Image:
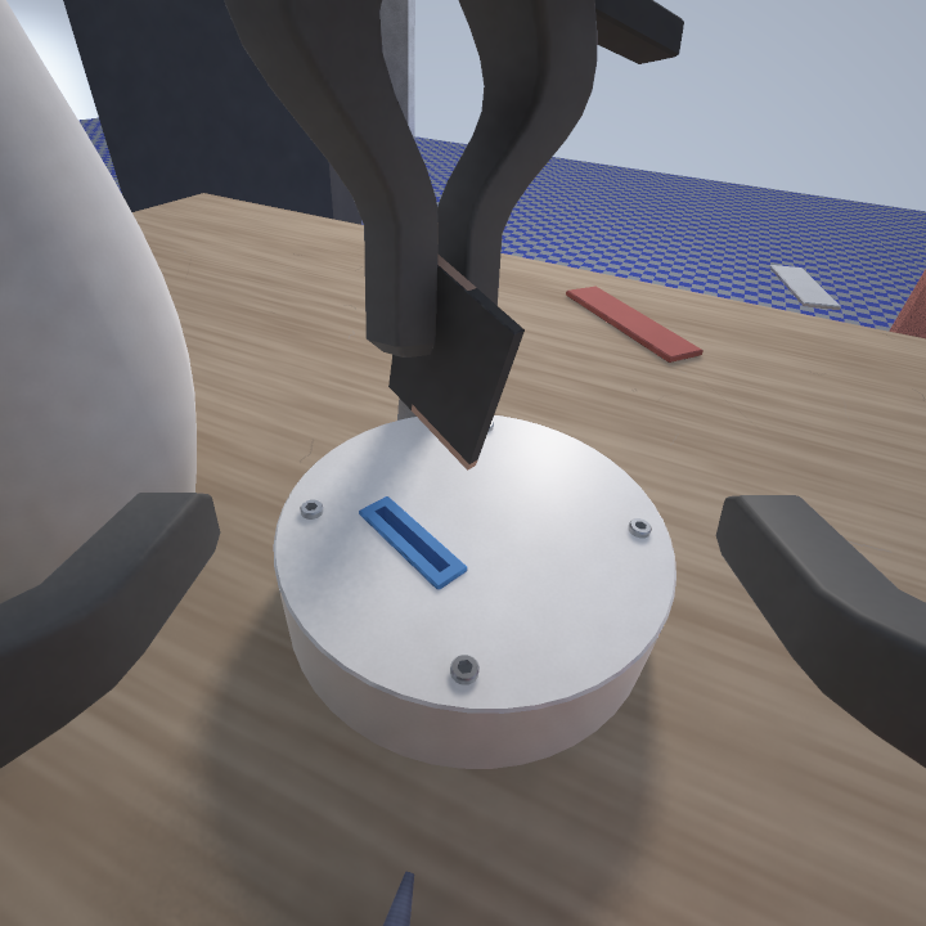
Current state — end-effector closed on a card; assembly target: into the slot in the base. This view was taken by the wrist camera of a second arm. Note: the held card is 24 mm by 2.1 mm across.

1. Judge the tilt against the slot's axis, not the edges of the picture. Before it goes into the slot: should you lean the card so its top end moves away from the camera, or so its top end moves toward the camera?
away
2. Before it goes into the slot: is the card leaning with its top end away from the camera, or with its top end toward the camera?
toward
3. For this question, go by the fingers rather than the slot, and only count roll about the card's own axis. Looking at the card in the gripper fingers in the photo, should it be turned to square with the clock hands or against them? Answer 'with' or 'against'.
with
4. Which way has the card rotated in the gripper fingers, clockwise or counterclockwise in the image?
Counterclockwise
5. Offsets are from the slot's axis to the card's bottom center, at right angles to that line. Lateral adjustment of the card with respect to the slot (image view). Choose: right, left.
Left
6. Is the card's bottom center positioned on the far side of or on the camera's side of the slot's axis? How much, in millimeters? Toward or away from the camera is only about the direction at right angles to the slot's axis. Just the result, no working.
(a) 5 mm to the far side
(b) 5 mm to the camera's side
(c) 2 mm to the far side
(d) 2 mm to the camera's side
b
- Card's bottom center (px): (430, 425)
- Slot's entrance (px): (410, 537)
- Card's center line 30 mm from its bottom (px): (460, 293)
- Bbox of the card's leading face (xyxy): [388, 383, 475, 471]
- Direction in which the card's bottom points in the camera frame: [-0.19, 0.59, 0.78]
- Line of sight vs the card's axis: 41°
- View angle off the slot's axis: 43°
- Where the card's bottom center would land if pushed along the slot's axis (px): (426, 554)
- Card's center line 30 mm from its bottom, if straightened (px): (435, 266)
